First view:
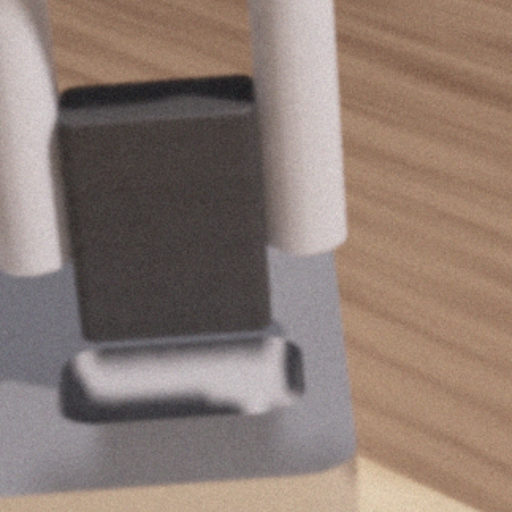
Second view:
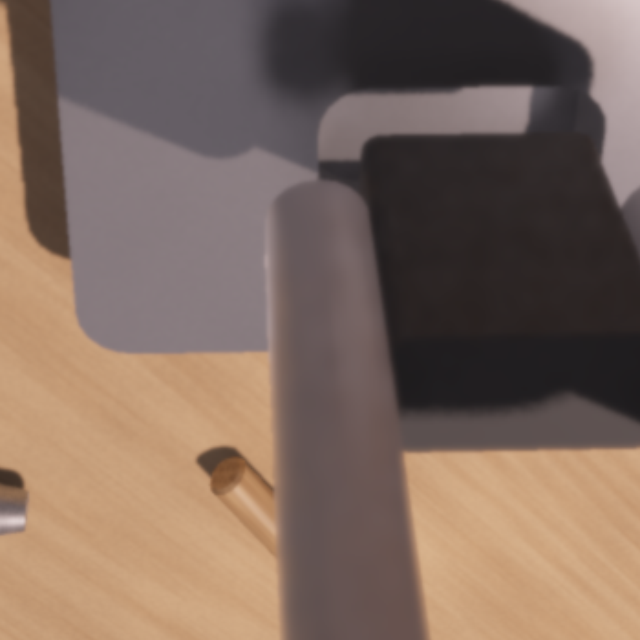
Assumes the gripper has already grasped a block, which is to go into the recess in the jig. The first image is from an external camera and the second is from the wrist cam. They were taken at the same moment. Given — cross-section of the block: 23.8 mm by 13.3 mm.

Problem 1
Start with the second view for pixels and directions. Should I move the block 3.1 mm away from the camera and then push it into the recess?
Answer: Yes. It's already straight, so go ahead.
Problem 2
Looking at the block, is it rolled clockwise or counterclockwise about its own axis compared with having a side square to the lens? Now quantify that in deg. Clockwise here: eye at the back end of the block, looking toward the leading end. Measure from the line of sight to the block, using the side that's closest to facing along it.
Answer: 16° clockwise
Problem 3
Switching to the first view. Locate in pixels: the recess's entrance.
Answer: [181, 379]
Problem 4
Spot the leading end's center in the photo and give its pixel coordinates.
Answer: [177, 314]
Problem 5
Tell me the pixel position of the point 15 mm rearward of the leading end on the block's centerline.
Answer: [166, 205]
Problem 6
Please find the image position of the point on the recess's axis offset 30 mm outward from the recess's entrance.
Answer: [159, 159]
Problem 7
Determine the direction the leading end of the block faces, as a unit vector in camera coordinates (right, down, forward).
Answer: [0.07, 0.90, 0.44]
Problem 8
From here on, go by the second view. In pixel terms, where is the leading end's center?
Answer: [474, 185]
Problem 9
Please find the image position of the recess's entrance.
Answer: [459, 167]
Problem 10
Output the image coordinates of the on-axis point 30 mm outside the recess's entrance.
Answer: [510, 367]
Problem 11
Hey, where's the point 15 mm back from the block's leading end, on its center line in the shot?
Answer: [499, 283]
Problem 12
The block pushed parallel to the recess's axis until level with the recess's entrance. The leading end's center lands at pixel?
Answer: [463, 142]
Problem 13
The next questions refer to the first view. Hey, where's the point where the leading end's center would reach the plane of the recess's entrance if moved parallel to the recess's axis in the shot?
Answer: [182, 367]
